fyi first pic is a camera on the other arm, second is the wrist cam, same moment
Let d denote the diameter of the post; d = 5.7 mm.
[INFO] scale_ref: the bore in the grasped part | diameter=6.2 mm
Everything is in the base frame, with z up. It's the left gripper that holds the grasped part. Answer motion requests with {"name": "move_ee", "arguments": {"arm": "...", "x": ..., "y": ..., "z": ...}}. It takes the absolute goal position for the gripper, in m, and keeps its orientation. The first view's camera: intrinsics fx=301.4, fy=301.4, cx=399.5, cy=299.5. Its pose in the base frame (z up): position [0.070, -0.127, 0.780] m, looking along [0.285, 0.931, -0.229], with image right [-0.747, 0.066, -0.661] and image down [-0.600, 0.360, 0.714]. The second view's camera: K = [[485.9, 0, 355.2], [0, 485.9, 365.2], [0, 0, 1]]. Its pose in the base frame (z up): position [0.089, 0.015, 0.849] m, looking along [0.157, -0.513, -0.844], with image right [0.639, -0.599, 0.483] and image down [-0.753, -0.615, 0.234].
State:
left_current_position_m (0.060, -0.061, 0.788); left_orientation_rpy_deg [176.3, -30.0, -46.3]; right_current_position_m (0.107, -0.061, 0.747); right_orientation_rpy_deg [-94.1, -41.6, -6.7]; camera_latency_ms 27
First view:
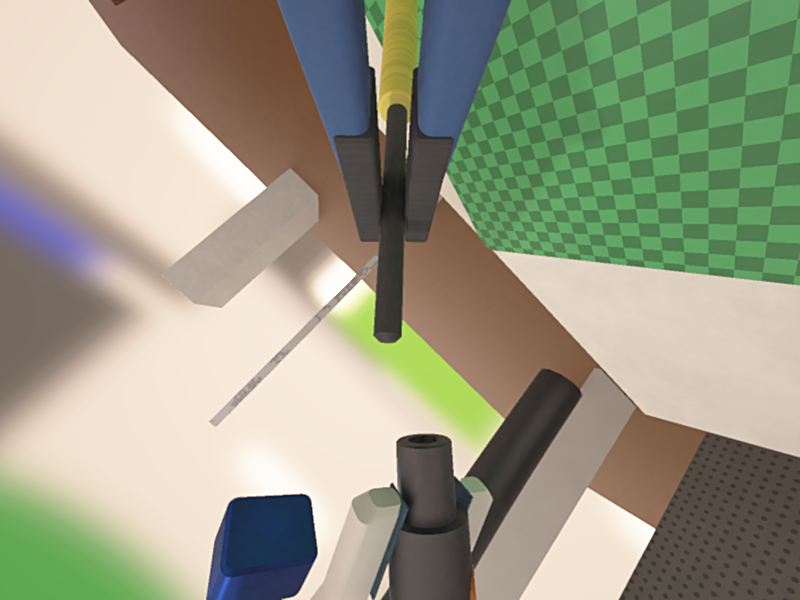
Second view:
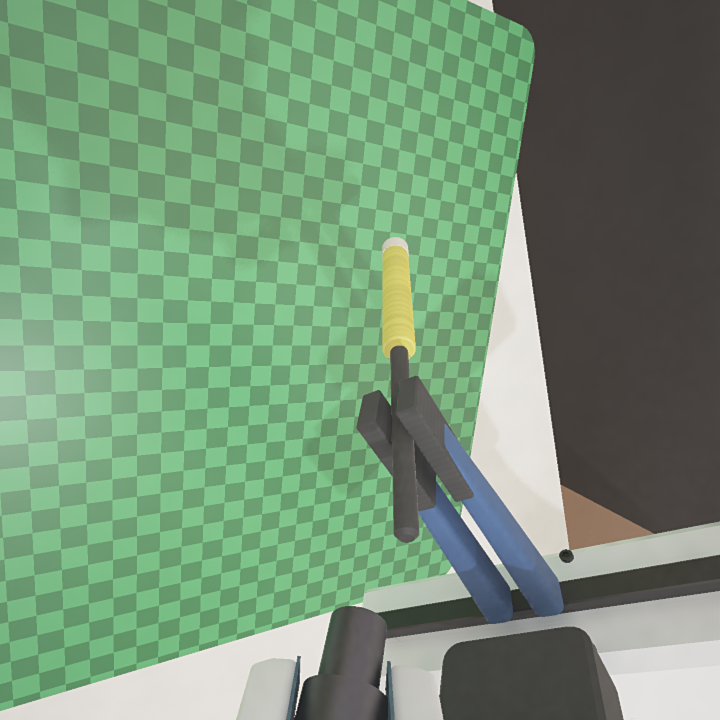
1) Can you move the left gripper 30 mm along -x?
{"name": "move_ee", "arguments": {"arm": "left", "x": 0.030, "y": -0.061, "z": 0.788}}
